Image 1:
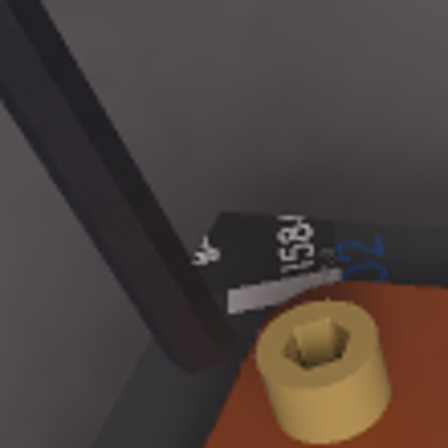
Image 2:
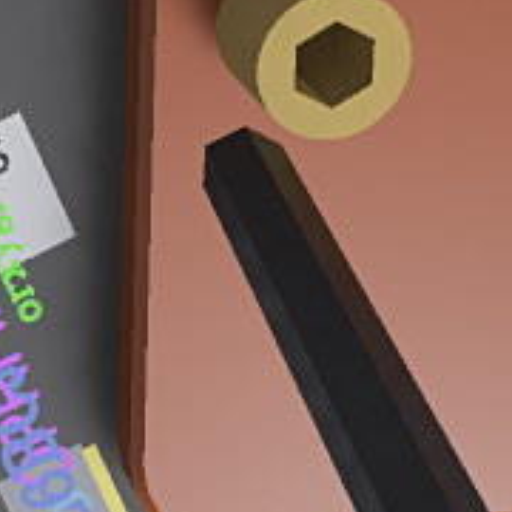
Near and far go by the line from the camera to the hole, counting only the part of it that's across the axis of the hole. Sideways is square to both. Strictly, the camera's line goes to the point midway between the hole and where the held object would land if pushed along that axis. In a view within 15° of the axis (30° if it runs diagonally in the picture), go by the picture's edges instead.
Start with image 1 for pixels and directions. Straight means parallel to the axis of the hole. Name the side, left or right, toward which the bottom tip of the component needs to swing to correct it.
left
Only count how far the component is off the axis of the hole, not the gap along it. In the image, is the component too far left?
Yes
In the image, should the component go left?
No
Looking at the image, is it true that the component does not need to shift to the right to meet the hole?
No
